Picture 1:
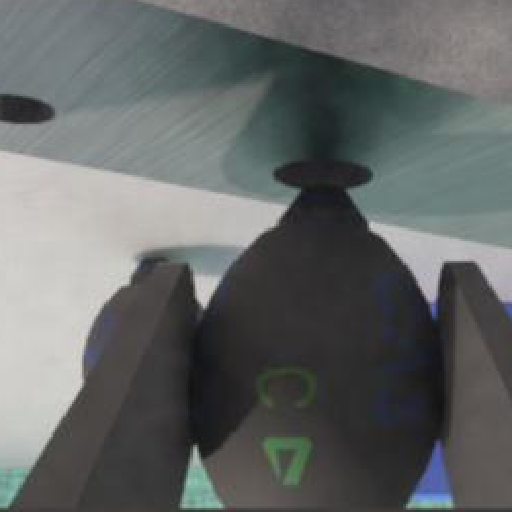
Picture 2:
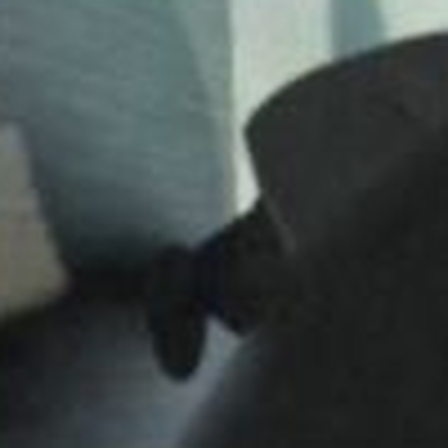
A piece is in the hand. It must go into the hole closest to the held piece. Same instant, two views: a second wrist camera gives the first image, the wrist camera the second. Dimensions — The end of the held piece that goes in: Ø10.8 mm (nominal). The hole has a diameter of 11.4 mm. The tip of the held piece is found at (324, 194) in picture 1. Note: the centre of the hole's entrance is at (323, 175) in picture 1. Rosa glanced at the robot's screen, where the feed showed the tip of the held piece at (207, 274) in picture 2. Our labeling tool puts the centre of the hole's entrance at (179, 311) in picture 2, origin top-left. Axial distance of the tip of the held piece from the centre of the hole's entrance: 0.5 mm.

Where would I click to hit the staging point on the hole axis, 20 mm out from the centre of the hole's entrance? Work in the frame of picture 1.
(321, 349)
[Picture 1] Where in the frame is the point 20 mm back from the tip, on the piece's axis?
(317, 357)
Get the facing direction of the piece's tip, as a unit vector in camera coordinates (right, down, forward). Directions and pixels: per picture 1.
[0.04, -0.96, 0.28]
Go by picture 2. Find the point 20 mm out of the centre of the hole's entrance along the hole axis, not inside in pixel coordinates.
(436, 305)
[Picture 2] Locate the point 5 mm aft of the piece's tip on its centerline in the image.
(262, 276)
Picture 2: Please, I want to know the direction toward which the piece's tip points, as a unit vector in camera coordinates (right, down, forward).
[-0.78, -0.01, 0.63]
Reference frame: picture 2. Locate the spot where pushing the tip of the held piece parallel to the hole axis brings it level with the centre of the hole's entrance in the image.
(201, 274)
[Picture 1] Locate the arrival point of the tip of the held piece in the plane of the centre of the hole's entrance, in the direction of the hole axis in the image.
(324, 190)
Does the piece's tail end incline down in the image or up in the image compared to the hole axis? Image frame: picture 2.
down
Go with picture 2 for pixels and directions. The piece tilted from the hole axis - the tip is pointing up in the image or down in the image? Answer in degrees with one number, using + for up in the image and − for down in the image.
4
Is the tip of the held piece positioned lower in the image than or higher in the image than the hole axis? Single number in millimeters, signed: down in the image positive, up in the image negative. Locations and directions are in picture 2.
-3.0
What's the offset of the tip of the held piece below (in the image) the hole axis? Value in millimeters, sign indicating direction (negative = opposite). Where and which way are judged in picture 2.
-3.0
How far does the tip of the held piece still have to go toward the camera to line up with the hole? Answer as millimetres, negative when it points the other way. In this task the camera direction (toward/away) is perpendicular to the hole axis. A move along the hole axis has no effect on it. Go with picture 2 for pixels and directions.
4.6
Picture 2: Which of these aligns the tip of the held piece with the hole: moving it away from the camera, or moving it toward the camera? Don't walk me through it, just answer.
toward
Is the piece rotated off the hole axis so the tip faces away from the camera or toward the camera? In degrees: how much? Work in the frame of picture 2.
4° away
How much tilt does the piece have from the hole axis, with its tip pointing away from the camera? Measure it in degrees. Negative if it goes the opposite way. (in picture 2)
4
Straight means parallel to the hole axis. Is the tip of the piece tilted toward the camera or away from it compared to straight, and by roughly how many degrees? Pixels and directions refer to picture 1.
Away from the camera, 6°
